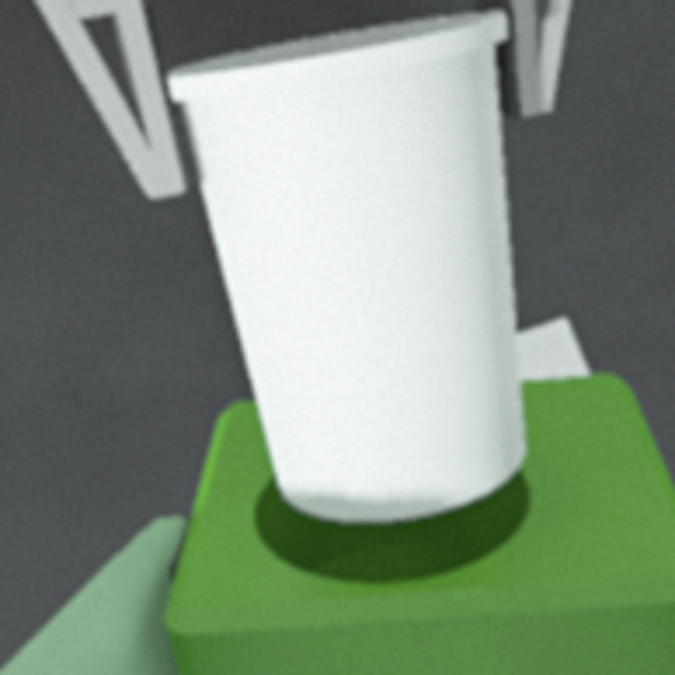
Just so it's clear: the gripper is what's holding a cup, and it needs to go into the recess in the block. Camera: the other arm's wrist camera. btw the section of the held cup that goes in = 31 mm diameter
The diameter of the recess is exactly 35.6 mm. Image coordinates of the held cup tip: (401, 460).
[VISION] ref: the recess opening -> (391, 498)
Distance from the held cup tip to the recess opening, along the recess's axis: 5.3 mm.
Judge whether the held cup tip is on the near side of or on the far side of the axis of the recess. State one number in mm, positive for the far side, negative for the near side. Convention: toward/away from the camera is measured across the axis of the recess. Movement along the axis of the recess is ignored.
+0.5
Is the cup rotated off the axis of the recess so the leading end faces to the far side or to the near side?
near side
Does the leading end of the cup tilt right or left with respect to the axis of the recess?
right
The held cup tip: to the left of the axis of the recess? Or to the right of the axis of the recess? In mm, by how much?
right, 1.7 mm
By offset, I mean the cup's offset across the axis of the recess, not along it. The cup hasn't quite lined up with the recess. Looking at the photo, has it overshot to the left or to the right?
It has overshot to the right.
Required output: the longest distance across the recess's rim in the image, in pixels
278 px
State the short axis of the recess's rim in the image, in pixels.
151 px
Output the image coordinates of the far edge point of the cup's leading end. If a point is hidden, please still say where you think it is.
(397, 413)
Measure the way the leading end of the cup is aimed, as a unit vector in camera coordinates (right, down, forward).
[0.16, 0.87, 0.46]
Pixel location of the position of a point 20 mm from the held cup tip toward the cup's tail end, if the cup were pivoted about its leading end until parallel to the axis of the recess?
(388, 310)
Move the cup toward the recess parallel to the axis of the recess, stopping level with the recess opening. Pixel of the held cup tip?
(404, 495)
